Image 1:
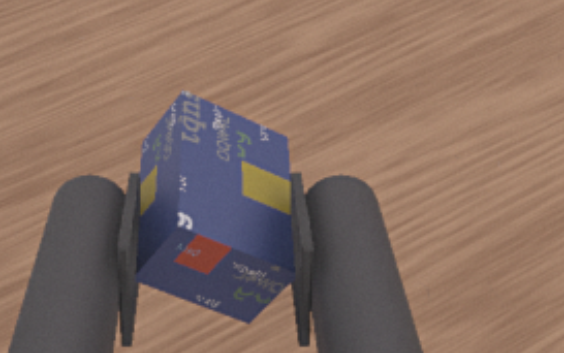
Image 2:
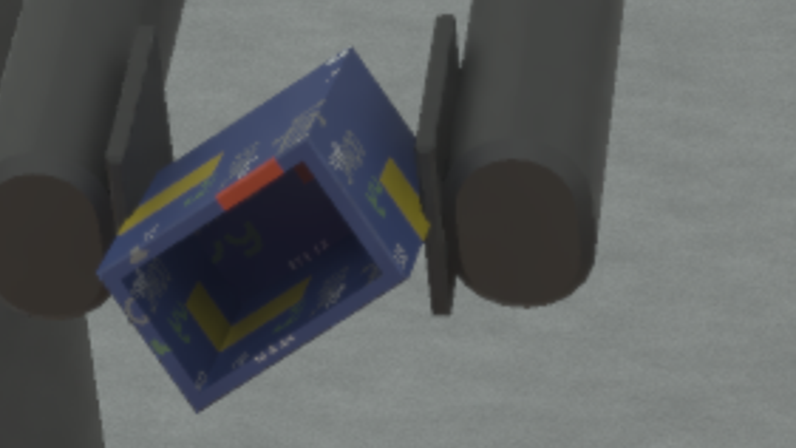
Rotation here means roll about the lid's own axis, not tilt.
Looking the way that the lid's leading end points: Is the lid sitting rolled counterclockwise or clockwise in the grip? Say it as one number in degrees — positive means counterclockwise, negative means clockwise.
-31
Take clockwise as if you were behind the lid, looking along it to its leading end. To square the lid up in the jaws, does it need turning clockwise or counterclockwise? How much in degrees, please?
counterclockwise, 31°
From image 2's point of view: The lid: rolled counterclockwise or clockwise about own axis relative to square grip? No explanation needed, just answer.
counterclockwise
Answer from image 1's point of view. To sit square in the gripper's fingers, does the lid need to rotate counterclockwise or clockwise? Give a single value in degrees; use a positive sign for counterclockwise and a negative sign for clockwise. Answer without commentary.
31
